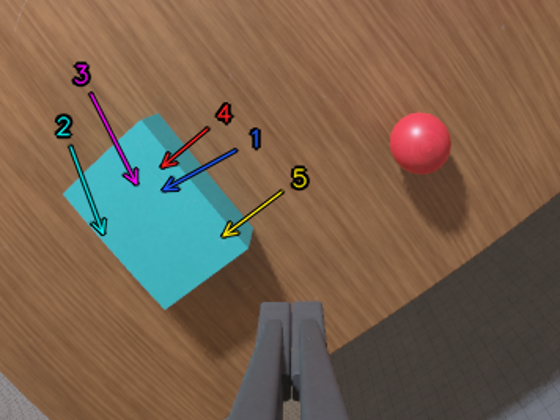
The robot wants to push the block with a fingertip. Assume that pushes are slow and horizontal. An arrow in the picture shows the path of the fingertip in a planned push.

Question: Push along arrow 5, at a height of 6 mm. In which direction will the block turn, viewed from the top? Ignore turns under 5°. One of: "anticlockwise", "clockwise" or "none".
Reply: clockwise

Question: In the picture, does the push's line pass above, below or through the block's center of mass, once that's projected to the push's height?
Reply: Below it

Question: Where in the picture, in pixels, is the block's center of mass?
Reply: (159, 211)

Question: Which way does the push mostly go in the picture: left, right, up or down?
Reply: left

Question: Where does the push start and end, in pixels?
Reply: From (281, 192) to (223, 235)
